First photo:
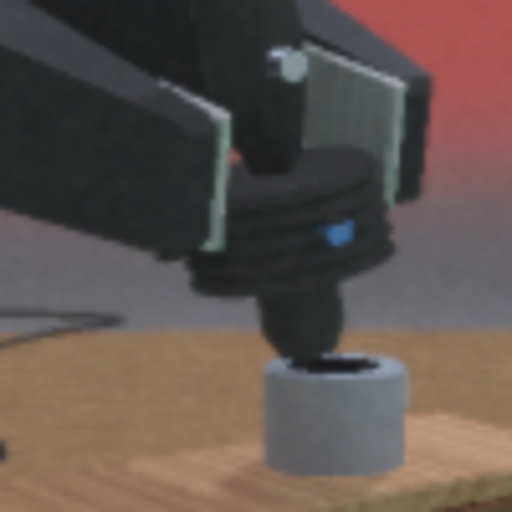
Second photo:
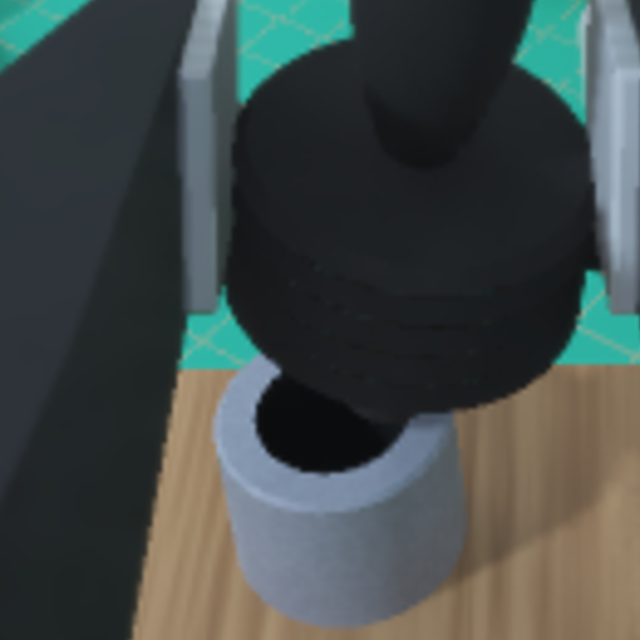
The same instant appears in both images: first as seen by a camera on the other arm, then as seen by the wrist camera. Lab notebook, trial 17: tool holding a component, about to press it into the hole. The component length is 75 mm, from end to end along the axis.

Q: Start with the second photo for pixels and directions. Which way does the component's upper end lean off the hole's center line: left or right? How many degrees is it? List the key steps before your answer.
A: Bottom at (385,384)
30 mm back along its center line: (430,65)
If it were straight, that would be at (338,59)
The difference has a component of 89.1 px right
At about 14.66 px/mm, that's 89.1 / 14.66 = 6.1 mm
Its upper end leans asin(6.1 / 30) = 12° that way, so its bottom points left
Answer: right, 12°
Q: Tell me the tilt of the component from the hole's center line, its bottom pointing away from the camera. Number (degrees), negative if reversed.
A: 3
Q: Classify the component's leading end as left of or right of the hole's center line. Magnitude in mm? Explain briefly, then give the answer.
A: Bottom at (385,384), hole at (332,410)
Gap along the axis ≈ 2.3 mm
Pushed straight in, it lands at (388,406)
Its miss has a component of 55.7 px right
Scale that way ≈ 13.3 px/mm
Offset = 55.7 / 13.3 = 4.2 mm
Answer: right, 4.2 mm
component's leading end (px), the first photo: (308,351)
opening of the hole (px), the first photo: (334,365)
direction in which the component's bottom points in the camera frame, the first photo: [0.17, 0.95, 0.24]
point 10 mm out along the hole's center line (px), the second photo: (316,310)
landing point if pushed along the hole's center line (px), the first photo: (308,369)
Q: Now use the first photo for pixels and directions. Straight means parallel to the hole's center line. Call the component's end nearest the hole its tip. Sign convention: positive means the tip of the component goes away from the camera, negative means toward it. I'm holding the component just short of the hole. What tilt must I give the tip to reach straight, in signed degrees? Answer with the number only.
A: -7
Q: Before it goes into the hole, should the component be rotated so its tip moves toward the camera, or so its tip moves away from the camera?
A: It should be rotated so its tip moves toward the camera.
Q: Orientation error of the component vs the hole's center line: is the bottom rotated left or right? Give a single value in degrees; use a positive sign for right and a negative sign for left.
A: 10
